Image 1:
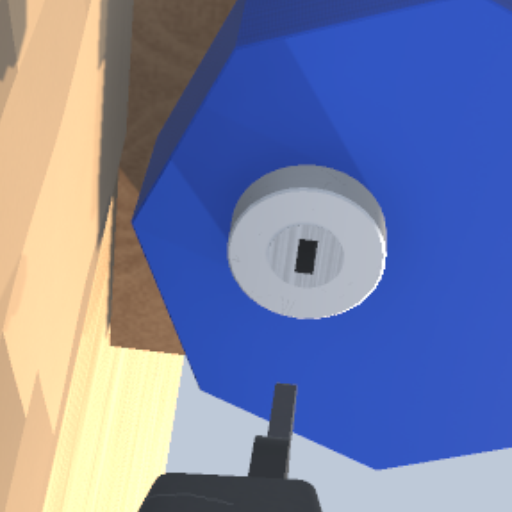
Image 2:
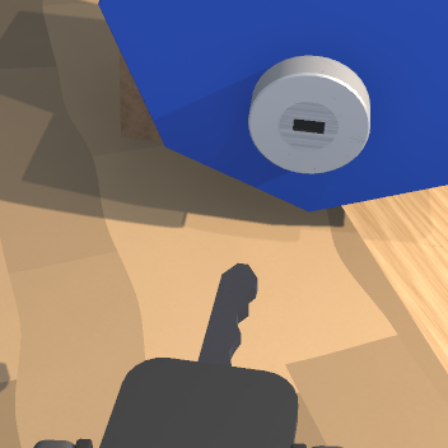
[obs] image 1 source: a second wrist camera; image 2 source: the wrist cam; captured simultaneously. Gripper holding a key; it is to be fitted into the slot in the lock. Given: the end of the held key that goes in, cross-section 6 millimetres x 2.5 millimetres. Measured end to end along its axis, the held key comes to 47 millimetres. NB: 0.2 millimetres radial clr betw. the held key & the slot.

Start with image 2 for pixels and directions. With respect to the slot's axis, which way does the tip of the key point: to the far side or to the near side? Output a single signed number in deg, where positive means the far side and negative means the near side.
-2

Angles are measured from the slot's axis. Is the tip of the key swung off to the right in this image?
Yes.

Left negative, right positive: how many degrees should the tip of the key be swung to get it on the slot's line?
-4°

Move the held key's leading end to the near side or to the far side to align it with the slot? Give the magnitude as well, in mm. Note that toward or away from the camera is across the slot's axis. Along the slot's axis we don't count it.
1 mm to the near side

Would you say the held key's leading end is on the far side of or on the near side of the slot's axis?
Far side

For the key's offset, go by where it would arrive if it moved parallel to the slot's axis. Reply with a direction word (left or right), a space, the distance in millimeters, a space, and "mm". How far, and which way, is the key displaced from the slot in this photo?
left 9 mm

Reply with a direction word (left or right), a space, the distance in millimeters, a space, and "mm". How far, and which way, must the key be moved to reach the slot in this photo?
right 9 mm
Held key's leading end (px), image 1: (286, 389)
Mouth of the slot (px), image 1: (306, 256)
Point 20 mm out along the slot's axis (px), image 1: (299, 336)
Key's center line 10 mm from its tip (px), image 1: (279, 440)
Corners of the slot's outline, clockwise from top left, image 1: (299, 238), (318, 241), (313, 274), (294, 272)
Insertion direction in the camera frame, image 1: [0.04, -0.51, 0.86]
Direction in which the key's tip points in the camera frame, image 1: [0.06, -0.45, 0.89]
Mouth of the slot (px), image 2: (308, 126)
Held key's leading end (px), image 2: (243, 269)
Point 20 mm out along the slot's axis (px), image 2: (304, 186)
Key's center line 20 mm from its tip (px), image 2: (219, 362)
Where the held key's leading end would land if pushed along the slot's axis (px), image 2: (264, 127)
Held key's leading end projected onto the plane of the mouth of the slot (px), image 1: (304, 207)

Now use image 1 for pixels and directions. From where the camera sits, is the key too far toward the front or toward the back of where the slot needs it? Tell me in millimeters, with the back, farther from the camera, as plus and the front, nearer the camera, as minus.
-9 mm

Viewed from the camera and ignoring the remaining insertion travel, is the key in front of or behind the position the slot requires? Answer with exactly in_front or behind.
in_front
